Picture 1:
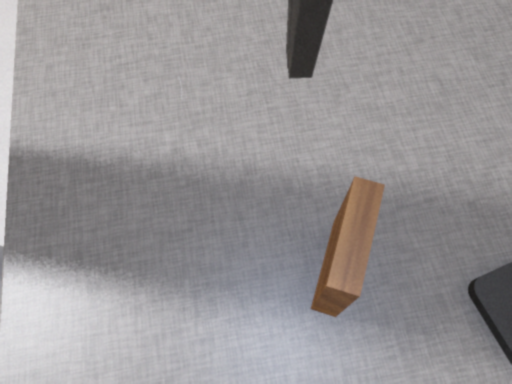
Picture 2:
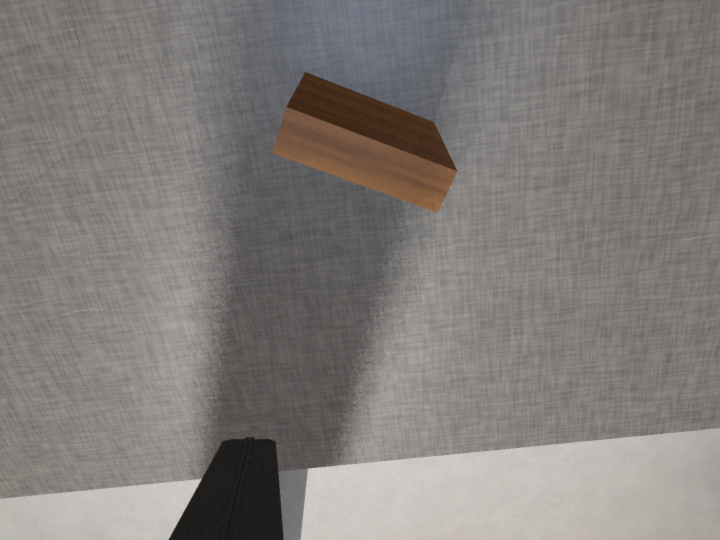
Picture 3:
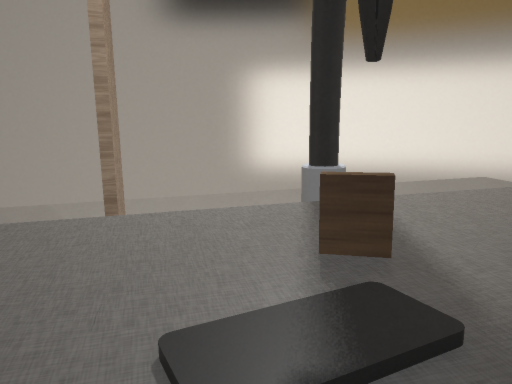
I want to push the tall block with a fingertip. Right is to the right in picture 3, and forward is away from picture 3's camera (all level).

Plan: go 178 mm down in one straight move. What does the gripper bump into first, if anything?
The table
